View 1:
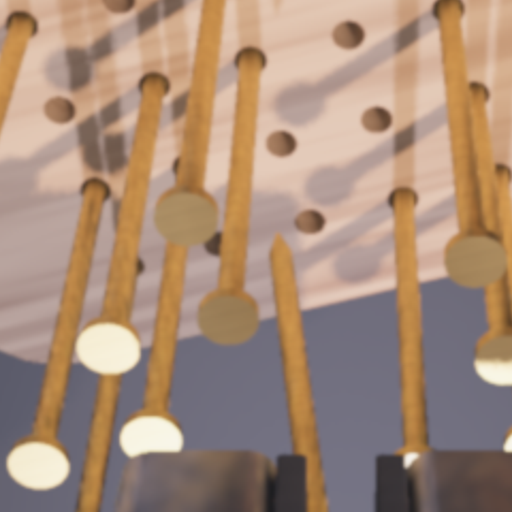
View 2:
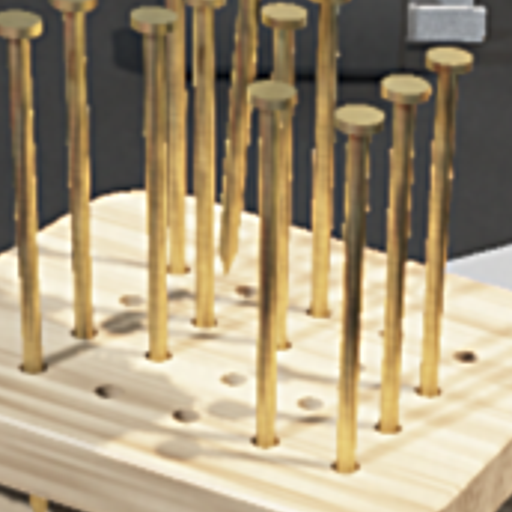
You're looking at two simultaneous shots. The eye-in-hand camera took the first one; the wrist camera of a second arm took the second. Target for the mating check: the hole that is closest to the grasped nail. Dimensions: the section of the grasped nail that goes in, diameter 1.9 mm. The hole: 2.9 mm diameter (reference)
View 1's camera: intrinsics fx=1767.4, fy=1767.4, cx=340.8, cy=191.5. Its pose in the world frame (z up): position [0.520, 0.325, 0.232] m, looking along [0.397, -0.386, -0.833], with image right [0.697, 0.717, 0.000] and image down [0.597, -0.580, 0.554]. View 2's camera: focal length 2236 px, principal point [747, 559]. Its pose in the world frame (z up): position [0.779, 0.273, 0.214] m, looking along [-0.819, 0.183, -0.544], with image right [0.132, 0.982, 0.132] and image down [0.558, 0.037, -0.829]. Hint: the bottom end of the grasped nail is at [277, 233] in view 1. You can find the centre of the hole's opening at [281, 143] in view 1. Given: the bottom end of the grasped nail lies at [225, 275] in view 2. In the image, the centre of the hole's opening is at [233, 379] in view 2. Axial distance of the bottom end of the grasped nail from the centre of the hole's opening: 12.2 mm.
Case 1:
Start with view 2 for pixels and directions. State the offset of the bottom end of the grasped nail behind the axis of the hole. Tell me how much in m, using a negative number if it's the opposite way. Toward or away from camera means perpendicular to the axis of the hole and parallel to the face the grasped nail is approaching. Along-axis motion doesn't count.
-0.001

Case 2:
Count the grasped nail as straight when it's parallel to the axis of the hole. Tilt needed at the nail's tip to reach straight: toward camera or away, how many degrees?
Toward, 4.6°

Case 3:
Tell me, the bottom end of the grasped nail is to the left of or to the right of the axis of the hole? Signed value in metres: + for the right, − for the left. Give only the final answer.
-0.001

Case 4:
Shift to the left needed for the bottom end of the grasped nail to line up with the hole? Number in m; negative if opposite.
-0.001

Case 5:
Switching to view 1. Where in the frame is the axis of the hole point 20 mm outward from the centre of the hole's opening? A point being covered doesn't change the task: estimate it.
[274, 278]

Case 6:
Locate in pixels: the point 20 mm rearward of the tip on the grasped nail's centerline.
[298, 389]

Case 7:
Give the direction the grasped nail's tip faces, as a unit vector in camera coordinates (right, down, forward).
[-0.10, -0.55, 0.83]

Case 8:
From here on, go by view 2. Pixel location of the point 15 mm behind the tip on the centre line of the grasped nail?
[237, 139]

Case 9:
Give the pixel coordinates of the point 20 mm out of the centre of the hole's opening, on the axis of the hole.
[235, 198]

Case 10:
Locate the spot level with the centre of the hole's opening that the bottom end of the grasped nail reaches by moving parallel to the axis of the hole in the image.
[225, 383]

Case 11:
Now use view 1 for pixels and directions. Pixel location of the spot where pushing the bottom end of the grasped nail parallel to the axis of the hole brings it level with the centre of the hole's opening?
[281, 155]
